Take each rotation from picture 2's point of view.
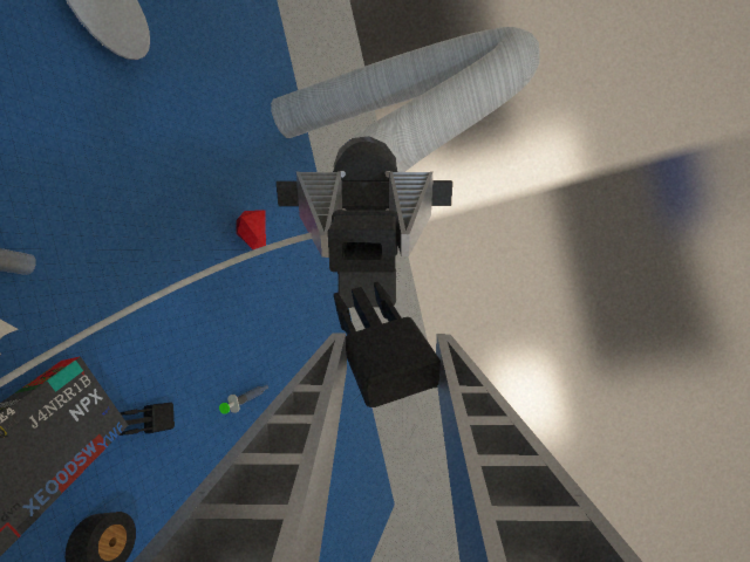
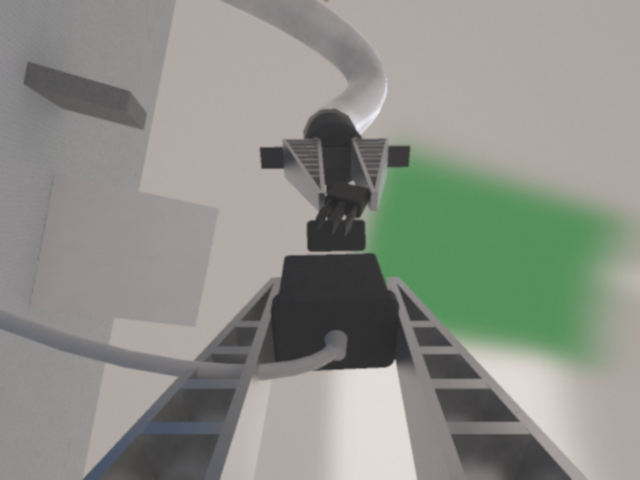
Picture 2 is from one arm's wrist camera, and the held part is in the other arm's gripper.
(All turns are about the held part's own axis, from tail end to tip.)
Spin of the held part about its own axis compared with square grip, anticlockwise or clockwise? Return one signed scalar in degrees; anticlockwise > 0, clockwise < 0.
-6
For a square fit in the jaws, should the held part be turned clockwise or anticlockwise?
anticlockwise
